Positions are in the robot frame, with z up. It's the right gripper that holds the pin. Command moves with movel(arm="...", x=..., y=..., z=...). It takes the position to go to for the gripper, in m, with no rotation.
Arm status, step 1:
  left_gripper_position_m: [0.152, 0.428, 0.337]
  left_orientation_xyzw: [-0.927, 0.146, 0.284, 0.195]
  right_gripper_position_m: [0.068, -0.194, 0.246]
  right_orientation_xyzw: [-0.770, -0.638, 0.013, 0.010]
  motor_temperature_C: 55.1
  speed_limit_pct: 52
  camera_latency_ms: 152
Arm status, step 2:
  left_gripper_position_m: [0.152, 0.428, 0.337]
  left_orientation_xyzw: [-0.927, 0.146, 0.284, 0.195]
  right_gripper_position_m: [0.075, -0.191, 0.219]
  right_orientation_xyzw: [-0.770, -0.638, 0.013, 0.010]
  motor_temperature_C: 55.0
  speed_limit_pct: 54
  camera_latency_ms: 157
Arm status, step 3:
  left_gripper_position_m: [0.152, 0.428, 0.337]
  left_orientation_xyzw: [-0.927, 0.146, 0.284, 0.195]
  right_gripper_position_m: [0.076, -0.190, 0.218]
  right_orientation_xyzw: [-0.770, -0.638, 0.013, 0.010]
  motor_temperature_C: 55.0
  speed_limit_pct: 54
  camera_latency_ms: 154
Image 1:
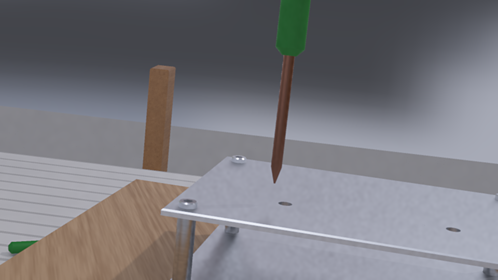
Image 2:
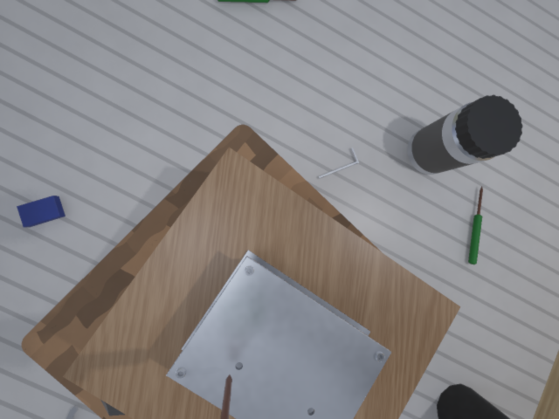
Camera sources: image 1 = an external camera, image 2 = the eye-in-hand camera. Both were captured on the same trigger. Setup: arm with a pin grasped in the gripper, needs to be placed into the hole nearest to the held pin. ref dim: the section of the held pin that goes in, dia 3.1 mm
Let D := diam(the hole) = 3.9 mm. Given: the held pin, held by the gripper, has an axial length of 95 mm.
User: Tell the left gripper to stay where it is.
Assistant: movel(arm="left", x=0.152, y=0.428, z=0.337)
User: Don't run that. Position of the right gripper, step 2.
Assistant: [0.075, -0.191, 0.219]
